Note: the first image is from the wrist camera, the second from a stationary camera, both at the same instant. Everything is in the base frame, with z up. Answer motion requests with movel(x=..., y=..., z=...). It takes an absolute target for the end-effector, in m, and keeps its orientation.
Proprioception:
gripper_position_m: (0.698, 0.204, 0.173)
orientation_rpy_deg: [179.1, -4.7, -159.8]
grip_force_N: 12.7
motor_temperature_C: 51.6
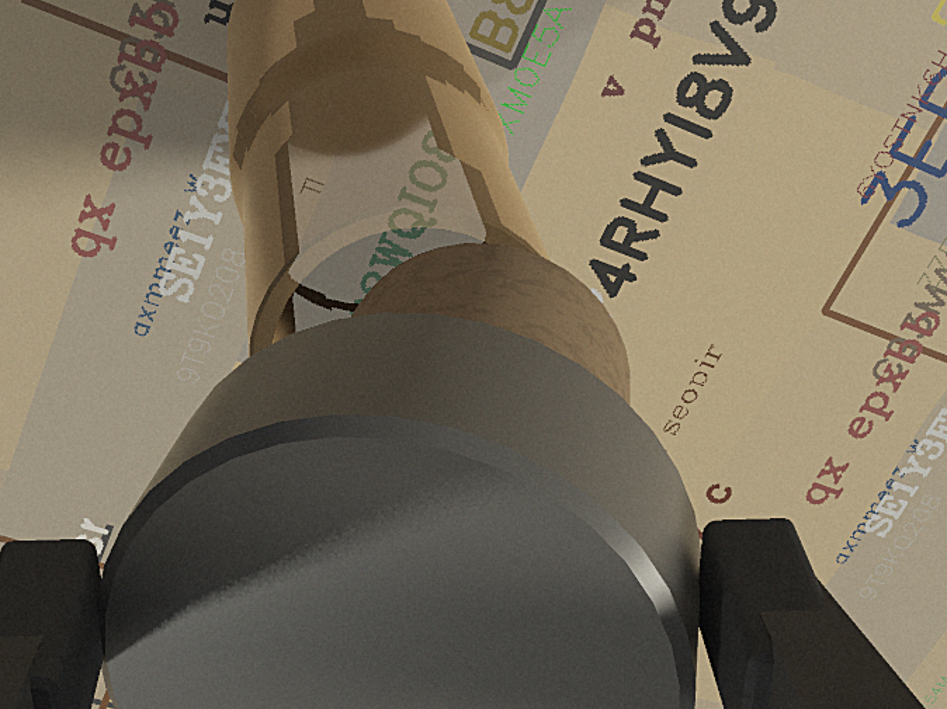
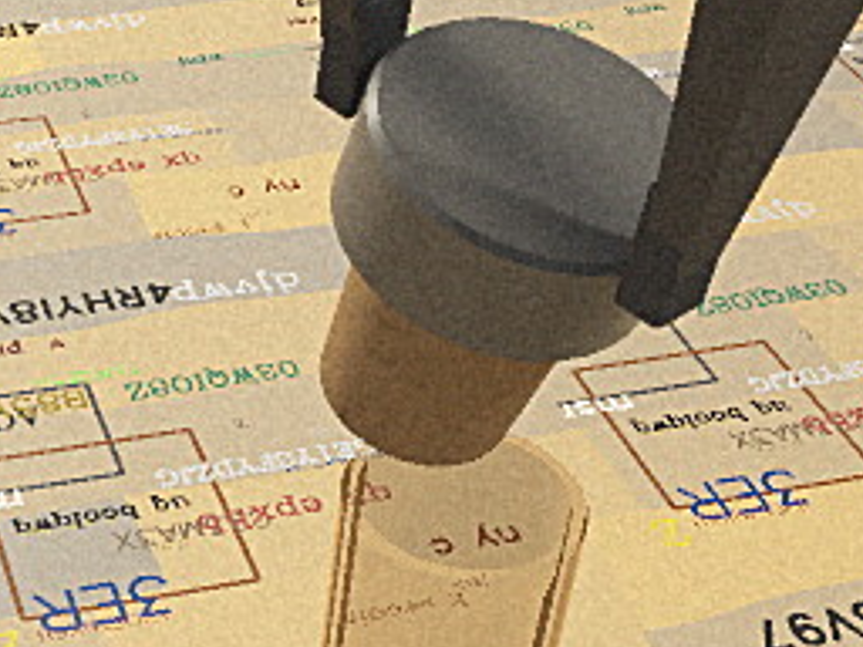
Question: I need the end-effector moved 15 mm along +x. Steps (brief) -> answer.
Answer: Now at (0.698, 0.204, 0.173)
Move by (0.015, 0.000, 0.000)
x: 0.698 + 0.015 = 0.713
y: 0.204 + 0.000 = 0.204
z: 0.173 + 0.000 = 0.173
Final answer: movel(x=0.713, y=0.204, z=0.173)

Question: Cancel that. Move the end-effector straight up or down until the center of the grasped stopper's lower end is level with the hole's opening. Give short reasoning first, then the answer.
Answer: Now at (0.698, 0.204, 0.173)
Move by (0.000, 0.000, -0.021)
x: 0.698 + 0.000 = 0.698
y: 0.204 + 0.000 = 0.204
z: 0.173 - 0.021 = 0.152
Final answer: movel(x=0.698, y=0.204, z=0.152)
